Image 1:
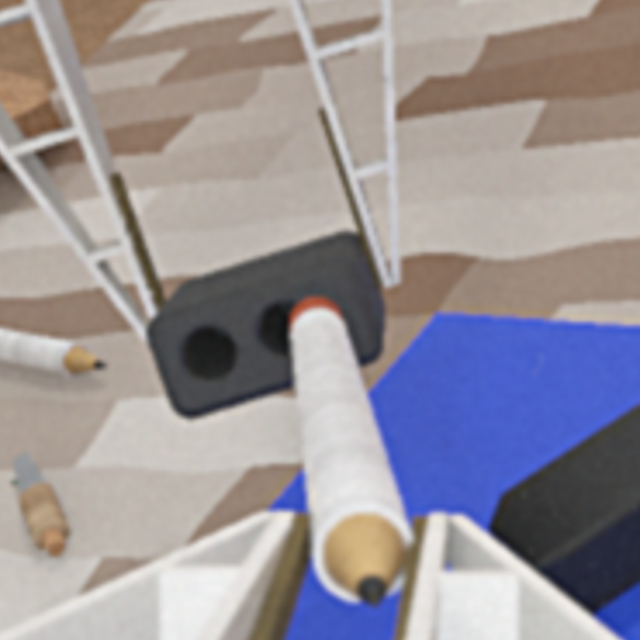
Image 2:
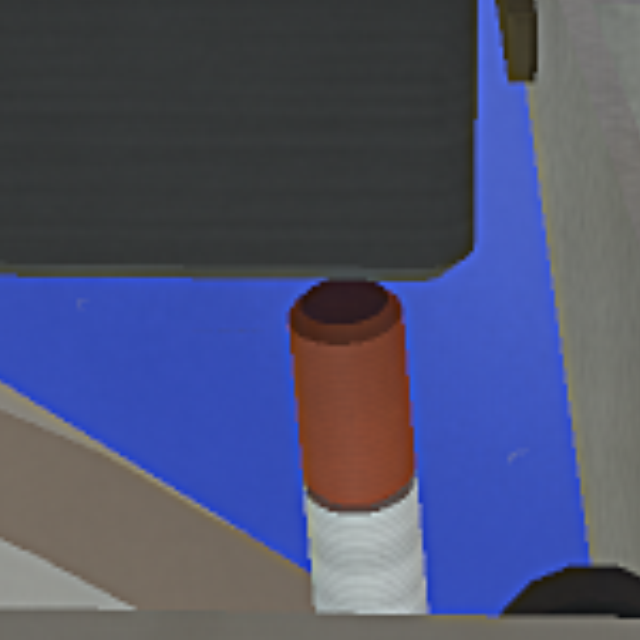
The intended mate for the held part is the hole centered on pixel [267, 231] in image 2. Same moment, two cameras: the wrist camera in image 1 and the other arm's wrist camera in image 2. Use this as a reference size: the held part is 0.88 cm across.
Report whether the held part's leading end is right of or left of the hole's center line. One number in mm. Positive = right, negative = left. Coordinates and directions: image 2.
6
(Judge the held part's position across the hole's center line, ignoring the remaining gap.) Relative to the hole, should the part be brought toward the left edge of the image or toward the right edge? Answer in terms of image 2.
It should be brought toward the left edge.
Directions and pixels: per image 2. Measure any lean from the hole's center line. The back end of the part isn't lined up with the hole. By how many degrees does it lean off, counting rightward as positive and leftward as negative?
+5°
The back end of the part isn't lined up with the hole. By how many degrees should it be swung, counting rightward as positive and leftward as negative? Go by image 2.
-5°
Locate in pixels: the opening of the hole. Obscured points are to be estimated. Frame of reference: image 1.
(286, 330)
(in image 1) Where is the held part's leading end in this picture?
(315, 321)
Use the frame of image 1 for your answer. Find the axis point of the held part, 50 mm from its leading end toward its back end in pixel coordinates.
(327, 376)
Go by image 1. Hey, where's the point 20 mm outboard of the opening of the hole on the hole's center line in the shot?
(278, 353)
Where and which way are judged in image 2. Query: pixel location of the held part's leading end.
(344, 300)
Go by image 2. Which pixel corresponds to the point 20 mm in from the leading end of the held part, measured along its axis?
(365, 540)
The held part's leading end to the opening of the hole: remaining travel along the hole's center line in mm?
5 mm
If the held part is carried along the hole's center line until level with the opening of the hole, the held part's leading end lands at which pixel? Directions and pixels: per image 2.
(344, 236)
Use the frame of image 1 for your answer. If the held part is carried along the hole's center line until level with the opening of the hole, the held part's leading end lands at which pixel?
(317, 316)
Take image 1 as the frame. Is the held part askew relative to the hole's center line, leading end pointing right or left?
Left
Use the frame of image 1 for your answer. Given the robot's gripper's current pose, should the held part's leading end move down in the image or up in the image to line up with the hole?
Down
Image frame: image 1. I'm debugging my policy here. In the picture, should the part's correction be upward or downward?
Downward
